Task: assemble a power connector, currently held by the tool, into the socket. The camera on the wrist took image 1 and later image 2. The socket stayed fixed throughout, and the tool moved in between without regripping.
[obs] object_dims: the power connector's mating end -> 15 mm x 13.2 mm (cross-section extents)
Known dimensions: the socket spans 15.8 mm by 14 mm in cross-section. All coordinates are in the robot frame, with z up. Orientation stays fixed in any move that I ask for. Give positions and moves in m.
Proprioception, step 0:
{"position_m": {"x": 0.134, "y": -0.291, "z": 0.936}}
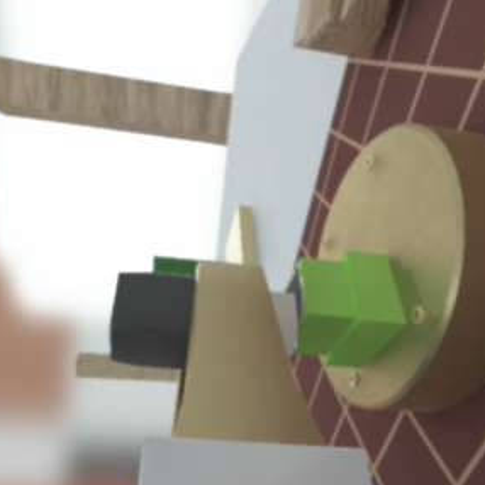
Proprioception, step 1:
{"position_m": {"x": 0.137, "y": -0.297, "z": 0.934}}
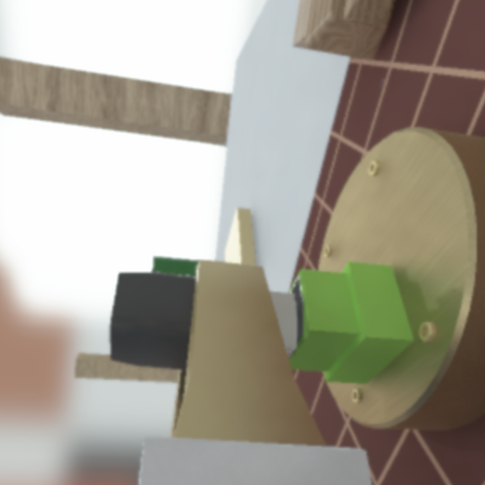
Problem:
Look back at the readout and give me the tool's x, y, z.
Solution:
{"x": 0.137, "y": -0.297, "z": 0.934}
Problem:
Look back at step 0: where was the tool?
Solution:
{"x": 0.134, "y": -0.291, "z": 0.936}
